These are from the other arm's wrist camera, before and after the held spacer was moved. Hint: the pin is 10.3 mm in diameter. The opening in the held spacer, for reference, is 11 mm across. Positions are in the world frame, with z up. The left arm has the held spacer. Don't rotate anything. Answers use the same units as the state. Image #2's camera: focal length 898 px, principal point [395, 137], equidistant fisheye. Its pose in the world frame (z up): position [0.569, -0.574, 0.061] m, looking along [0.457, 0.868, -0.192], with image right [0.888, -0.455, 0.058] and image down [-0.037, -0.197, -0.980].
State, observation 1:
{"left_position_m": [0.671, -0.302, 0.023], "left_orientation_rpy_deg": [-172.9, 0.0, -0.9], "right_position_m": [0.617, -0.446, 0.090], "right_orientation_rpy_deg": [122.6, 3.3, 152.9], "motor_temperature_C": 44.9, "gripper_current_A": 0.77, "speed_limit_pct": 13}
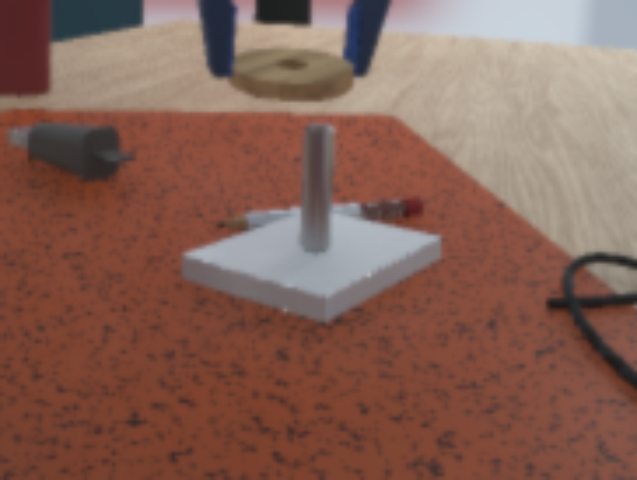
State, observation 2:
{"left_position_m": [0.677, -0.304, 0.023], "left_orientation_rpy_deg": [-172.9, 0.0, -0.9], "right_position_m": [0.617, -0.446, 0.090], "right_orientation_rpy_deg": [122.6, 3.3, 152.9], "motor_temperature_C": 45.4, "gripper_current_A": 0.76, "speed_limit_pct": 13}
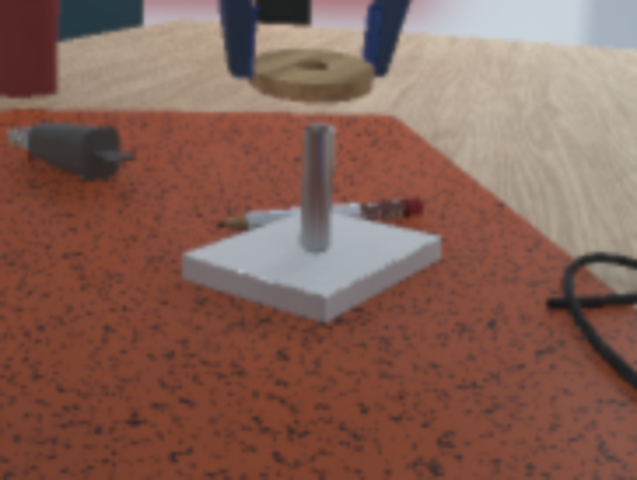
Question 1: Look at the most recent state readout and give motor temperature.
45.4 C
